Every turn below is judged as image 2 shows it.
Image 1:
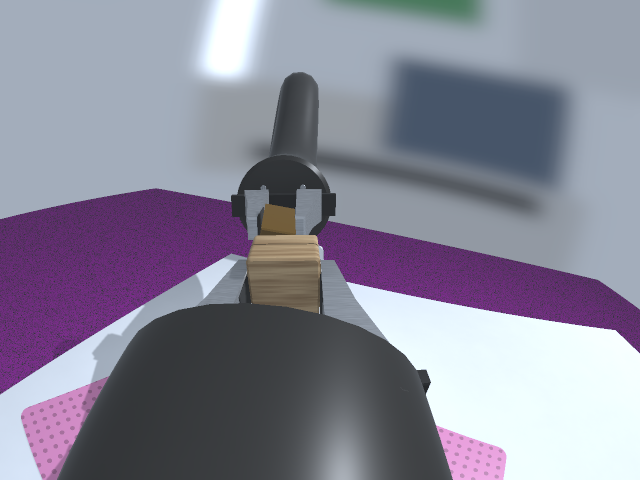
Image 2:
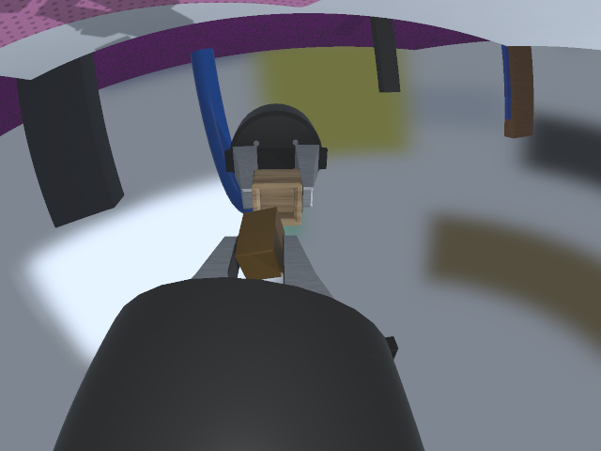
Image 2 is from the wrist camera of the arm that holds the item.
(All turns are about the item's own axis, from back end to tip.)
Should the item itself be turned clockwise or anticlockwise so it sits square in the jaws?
clockwise

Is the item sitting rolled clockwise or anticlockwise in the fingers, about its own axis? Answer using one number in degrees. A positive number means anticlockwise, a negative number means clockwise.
13

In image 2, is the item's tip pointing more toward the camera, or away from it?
away
